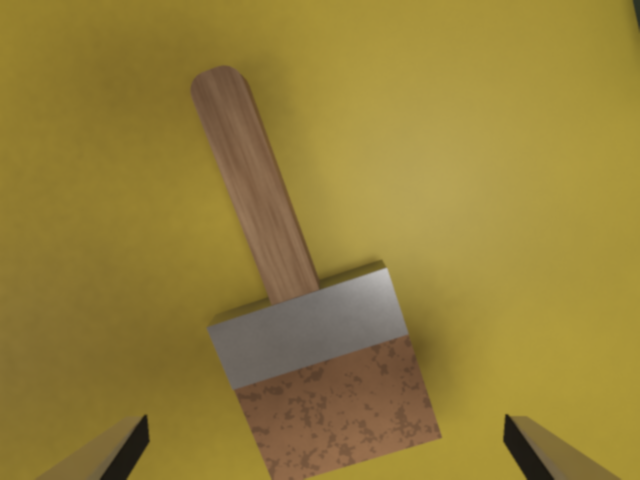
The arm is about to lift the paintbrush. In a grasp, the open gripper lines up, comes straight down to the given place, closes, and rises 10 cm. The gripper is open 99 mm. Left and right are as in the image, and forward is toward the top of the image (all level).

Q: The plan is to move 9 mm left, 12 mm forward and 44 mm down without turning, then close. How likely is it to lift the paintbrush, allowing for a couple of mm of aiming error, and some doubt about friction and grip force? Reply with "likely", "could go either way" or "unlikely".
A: likely

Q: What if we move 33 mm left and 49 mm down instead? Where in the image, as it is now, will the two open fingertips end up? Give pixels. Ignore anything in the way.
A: (116, 350) and (368, 349)
